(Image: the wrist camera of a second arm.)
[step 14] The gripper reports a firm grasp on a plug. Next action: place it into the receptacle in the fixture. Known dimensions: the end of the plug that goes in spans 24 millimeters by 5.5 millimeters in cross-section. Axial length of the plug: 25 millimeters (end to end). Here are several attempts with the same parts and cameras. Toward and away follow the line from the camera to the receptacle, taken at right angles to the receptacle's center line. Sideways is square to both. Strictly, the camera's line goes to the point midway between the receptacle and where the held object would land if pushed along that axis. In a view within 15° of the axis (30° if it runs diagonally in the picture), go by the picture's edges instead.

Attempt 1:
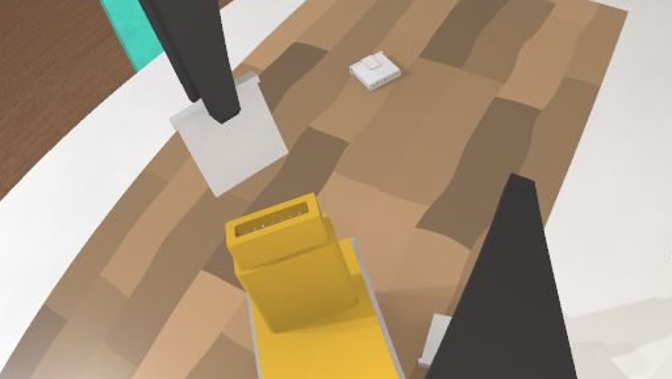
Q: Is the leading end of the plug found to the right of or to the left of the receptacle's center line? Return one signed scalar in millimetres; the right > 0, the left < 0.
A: 0
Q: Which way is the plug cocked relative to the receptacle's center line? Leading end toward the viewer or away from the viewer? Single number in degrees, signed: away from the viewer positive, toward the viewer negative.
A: -6
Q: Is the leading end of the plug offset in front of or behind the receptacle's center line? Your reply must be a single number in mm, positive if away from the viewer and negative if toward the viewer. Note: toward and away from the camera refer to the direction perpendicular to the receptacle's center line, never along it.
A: -2

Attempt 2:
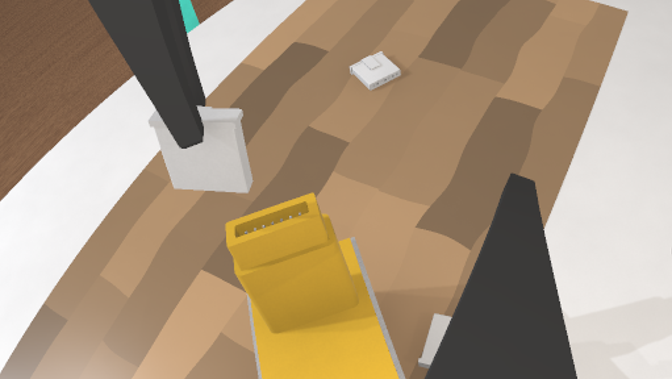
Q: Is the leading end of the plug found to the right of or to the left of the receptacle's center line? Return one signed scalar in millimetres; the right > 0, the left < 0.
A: -11
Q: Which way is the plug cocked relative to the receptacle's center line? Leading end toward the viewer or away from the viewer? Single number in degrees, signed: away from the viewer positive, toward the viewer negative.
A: 8

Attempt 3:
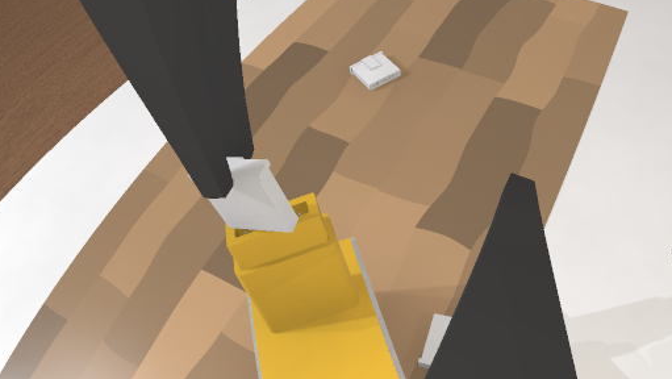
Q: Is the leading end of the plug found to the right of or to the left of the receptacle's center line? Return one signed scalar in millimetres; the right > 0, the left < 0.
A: -3
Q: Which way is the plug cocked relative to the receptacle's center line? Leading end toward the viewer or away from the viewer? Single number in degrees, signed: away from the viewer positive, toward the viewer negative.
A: 4
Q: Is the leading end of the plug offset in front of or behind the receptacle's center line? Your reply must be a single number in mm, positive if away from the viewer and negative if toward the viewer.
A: -1

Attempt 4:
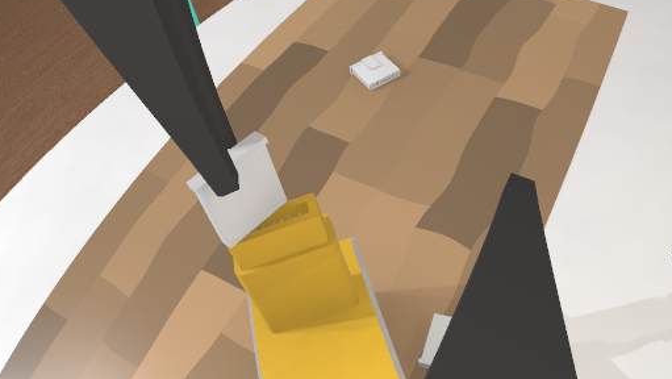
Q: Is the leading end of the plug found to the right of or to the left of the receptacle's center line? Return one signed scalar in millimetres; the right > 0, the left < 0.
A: -5
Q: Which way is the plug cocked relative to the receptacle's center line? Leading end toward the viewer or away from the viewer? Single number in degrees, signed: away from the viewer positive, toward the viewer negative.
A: 2

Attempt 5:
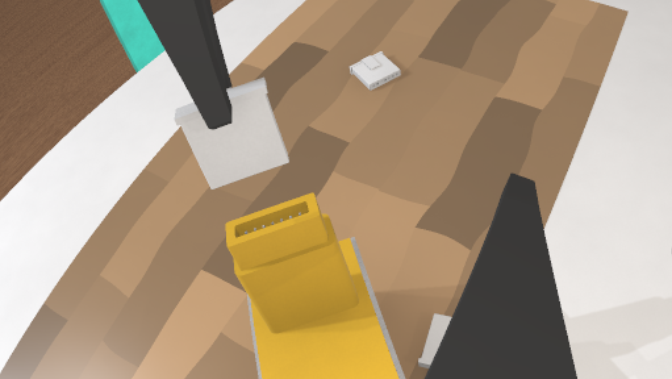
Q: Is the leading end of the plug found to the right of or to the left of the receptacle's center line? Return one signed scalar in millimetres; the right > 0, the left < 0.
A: 0
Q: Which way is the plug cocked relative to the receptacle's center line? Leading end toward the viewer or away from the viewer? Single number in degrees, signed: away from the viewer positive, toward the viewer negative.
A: 0
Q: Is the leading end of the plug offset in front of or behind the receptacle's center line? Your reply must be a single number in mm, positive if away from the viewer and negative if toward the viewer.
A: 0

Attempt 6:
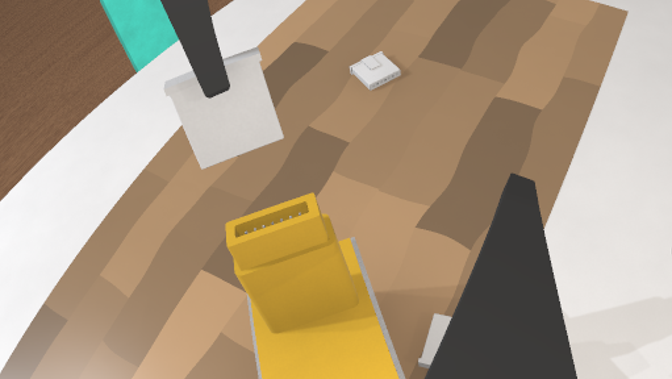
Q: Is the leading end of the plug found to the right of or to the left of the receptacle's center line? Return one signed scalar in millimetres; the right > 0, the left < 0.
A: 0
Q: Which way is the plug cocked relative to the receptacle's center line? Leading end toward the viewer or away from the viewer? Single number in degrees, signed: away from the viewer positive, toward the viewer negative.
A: -4
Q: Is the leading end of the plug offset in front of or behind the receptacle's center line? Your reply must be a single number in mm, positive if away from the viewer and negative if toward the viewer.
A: -4

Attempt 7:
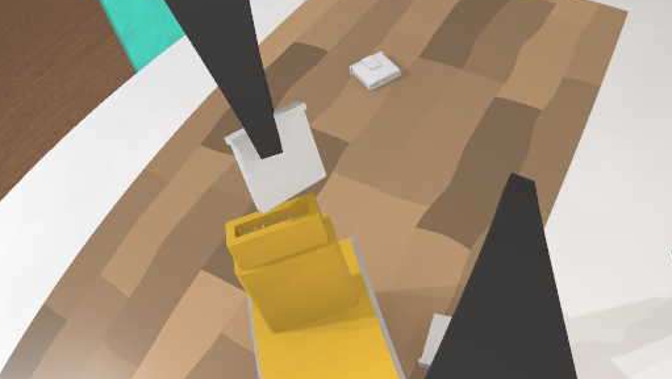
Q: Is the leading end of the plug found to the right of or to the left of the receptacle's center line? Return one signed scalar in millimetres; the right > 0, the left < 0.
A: 9
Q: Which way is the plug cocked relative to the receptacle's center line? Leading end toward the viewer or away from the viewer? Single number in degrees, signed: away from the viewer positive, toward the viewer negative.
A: -14
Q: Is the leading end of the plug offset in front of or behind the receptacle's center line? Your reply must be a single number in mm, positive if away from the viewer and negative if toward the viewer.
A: 3

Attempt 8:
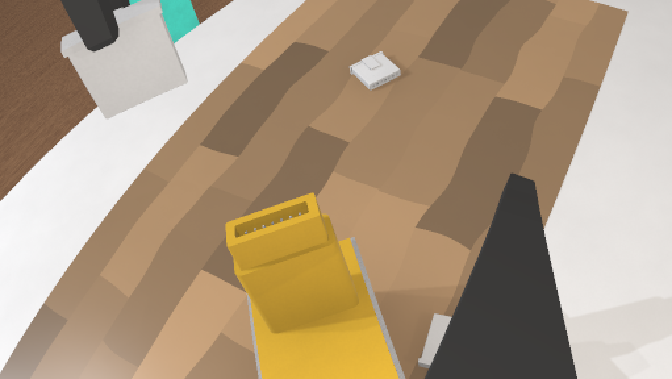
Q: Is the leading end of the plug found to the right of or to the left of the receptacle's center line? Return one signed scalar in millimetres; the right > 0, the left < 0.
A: -18
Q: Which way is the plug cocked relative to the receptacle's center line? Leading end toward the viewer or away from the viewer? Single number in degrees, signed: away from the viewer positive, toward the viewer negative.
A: 18
